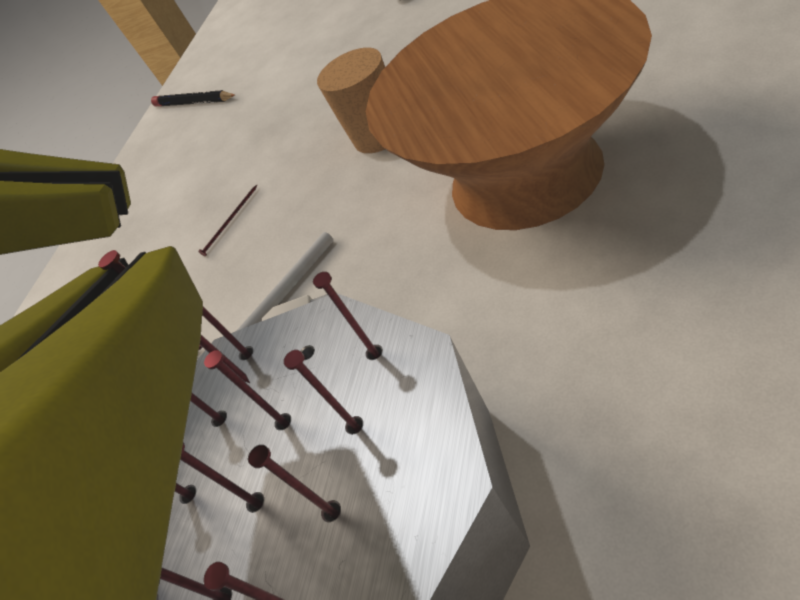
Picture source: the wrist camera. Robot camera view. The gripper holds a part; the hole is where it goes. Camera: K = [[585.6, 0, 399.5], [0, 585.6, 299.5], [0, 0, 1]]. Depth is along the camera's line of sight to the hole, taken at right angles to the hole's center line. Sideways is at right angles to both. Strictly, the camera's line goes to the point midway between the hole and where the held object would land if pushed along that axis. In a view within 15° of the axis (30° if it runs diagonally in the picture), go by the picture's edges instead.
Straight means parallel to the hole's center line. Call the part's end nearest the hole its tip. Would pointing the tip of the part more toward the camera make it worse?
Yes
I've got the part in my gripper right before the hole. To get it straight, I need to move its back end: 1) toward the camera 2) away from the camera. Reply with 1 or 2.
1
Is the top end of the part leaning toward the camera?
No
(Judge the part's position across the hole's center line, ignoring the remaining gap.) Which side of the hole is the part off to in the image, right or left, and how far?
Left, 17.2 mm
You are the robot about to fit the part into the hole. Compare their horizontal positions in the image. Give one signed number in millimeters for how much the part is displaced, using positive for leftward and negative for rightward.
+17.2 mm
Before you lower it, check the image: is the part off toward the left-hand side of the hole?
Yes
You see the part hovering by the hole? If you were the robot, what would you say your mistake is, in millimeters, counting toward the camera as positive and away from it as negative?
+7.0 mm
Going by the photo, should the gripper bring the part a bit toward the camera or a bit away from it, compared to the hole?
A bit away from the camera, 7.0 mm.
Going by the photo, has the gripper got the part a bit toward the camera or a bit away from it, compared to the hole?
A bit toward the camera, 7.0 mm.
